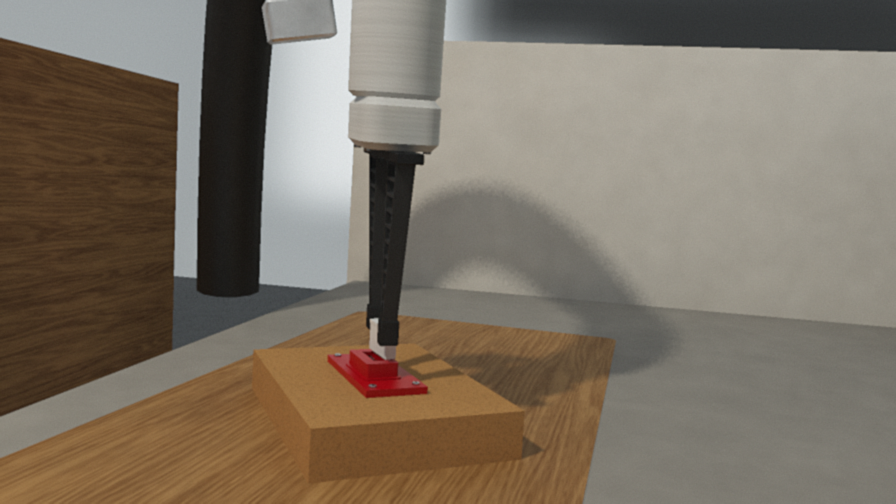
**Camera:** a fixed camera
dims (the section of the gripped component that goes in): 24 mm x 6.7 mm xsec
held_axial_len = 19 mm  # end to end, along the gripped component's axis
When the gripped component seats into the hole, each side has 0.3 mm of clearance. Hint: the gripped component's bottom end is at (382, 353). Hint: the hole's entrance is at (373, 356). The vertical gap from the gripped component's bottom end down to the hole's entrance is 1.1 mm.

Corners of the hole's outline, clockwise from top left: (361, 351), (372, 351), (385, 360), (374, 361)
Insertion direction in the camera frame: [-0.06, 0.99, 0.10]
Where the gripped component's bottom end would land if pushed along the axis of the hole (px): (382, 355)
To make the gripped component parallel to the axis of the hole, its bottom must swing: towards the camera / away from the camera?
Towards
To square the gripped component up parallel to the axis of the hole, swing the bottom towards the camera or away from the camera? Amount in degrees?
Towards, 5°
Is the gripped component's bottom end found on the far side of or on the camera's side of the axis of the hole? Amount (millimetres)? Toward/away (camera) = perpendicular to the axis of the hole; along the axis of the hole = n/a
Can't tell exactly from this view: probably between 0.0 mm and 11.0 mm to the far side. I'd look again from closer, or from another side.
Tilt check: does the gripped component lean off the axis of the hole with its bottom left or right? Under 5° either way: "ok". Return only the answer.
ok
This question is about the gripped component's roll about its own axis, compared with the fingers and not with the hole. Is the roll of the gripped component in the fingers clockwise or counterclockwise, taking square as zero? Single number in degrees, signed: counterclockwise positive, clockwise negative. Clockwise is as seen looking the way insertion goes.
13
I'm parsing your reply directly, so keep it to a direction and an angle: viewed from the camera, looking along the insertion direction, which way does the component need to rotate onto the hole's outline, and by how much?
clockwise 7°
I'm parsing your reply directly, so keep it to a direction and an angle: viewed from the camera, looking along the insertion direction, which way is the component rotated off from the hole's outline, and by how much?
counterclockwise 7°
